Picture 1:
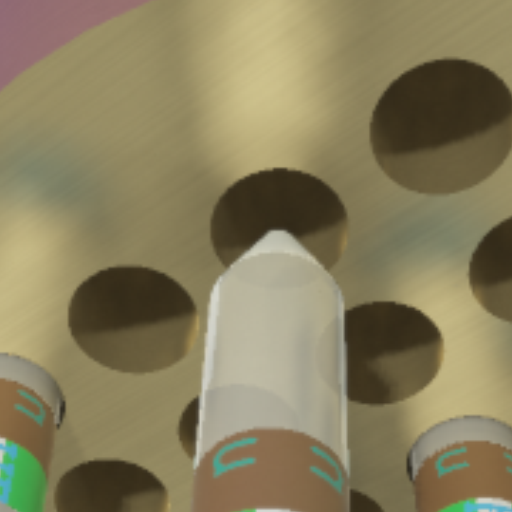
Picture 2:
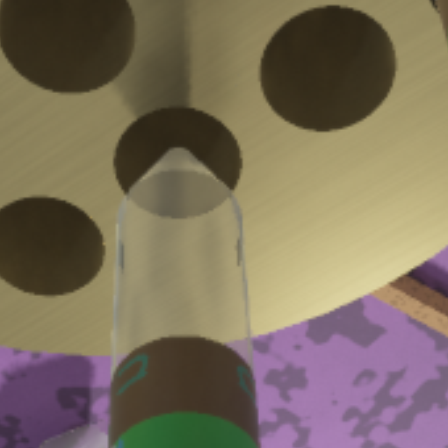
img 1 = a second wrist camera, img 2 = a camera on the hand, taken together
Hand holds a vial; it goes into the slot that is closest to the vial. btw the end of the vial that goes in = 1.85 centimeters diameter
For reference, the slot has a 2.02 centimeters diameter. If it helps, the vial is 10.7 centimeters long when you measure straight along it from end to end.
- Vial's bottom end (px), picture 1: (278, 243)
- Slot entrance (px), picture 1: (279, 231)
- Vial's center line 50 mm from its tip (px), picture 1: (271, 472)
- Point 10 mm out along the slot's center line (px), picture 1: (279, 270)
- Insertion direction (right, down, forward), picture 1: [0.01, -0.72, 0.69]
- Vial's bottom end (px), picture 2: (178, 160)
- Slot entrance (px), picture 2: (177, 164)
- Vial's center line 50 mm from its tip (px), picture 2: (182, 376)
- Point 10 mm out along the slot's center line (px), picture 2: (177, 200)
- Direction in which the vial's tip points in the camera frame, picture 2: [-0.01, -0.73, 0.69]
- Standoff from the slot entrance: 1.1 mm
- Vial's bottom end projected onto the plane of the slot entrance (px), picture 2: (178, 156)
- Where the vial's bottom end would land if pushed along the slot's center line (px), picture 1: (278, 239)

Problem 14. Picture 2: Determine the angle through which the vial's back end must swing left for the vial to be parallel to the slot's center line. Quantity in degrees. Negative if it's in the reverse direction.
1

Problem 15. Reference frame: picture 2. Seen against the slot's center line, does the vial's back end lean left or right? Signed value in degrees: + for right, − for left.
1

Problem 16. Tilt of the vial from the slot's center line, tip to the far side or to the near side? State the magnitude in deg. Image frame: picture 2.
0°

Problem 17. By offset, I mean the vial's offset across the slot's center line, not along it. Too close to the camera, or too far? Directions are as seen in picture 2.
Too close.

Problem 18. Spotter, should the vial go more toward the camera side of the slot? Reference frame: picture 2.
No

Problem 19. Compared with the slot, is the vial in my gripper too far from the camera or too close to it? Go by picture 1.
It's too far from the camera.

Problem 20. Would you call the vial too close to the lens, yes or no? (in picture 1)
No

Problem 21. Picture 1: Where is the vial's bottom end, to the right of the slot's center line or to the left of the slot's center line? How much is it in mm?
Left, 0.1 mm

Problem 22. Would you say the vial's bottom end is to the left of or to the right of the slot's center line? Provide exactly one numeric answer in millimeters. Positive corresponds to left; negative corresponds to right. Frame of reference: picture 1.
0.1
